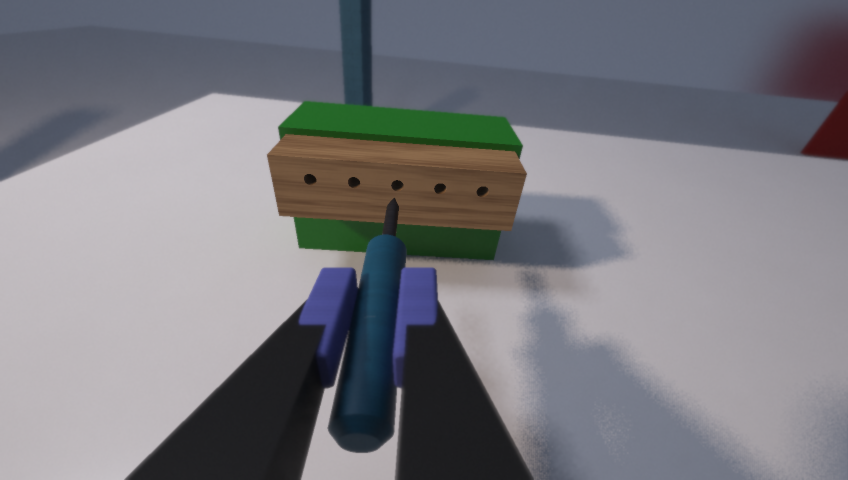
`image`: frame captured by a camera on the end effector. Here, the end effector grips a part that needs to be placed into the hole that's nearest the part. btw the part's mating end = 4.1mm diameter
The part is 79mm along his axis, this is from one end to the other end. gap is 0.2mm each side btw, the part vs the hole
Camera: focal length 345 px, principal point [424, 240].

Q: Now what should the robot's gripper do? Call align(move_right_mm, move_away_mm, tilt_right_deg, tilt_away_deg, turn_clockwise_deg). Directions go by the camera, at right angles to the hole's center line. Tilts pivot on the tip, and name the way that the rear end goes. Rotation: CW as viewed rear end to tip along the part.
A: align(0.5, -0.1, 0, 0, 0)
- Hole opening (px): [397, 185]
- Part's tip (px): [394, 198]
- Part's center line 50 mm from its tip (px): [378, 307]
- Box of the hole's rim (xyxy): [391, 180, 403, 191]
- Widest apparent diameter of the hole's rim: 12 px
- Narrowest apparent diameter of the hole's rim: 11 px
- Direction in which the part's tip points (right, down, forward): [0.00, -0.59, 0.80]
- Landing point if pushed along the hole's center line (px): [396, 185]
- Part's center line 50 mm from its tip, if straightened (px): [378, 307]
